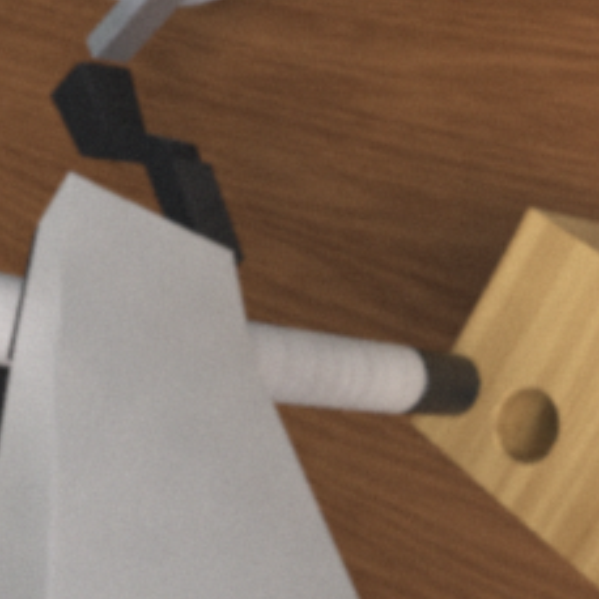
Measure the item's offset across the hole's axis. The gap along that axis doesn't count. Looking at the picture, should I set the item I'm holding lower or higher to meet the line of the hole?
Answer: lower
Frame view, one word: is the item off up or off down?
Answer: up
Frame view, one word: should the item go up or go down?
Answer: down
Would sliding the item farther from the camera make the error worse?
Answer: Yes
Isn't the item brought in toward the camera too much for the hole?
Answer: No
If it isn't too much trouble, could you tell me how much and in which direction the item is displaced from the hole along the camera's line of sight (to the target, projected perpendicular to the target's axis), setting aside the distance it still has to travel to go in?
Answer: 9 mm away from the camera
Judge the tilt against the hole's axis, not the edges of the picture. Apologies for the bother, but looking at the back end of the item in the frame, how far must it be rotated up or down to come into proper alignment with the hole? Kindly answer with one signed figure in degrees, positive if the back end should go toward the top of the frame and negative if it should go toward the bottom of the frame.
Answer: -2°
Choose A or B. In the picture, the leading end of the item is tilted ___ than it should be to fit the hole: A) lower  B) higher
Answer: A
